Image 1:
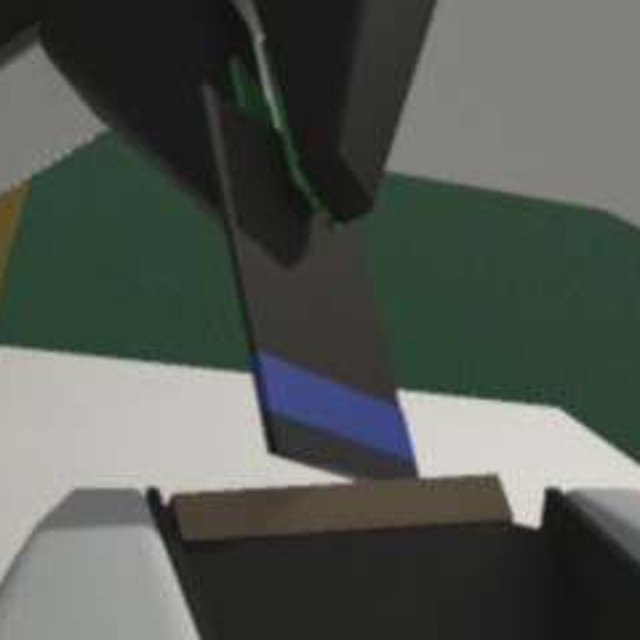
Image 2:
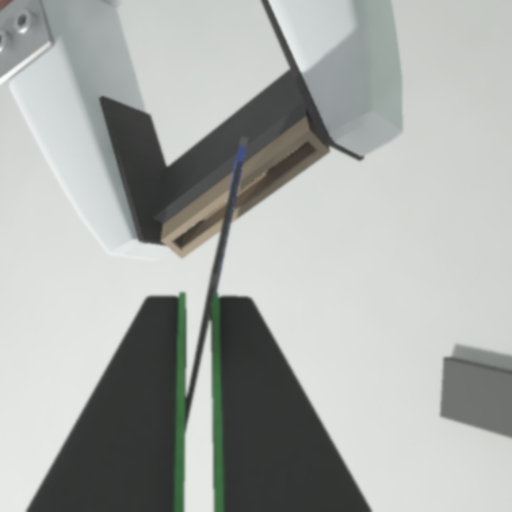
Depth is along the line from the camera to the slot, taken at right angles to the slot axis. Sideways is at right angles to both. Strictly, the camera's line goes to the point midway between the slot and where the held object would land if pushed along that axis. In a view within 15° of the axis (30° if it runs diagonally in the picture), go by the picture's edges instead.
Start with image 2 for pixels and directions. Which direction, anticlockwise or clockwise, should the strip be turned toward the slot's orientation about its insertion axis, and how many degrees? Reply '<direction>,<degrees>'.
clockwise,39
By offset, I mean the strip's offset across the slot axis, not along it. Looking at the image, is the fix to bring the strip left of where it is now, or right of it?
The fix is to bring it right.
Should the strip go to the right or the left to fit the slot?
It should go to the right.
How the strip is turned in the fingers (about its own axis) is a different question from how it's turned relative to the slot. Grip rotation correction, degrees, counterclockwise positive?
+9°
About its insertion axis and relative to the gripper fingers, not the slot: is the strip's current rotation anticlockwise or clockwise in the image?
clockwise
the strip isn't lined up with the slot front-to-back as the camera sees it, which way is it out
back, away from the camera
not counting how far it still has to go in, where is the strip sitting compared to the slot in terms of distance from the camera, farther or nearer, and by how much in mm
farther, 2.1 mm
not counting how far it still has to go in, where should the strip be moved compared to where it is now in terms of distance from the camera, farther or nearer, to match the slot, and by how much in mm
nearer, 2.1 mm
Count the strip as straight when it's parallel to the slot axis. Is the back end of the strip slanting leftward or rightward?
It slants leftward.
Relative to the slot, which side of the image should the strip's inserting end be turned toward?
Left
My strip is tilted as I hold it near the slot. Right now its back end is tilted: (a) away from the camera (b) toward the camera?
b
